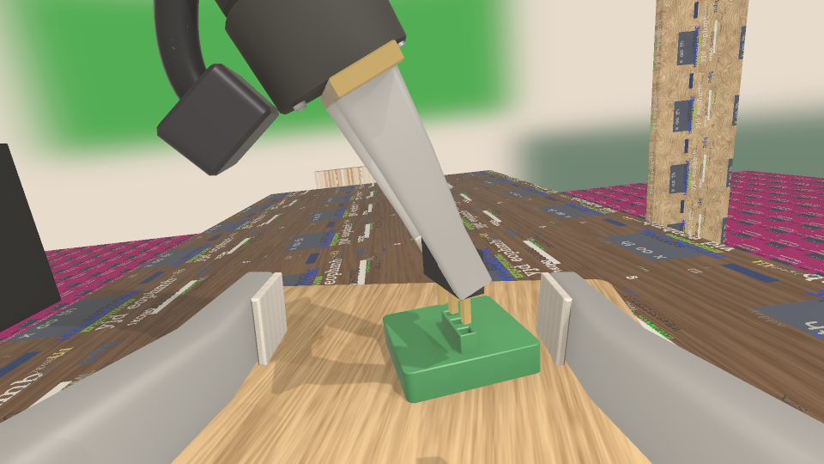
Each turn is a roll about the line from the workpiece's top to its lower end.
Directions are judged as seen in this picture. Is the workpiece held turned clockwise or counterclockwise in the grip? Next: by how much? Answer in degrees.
11° counterclockwise

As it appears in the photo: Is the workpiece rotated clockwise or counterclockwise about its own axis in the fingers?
Counterclockwise

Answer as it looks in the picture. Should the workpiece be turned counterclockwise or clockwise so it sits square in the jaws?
Clockwise

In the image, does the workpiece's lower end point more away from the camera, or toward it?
Away
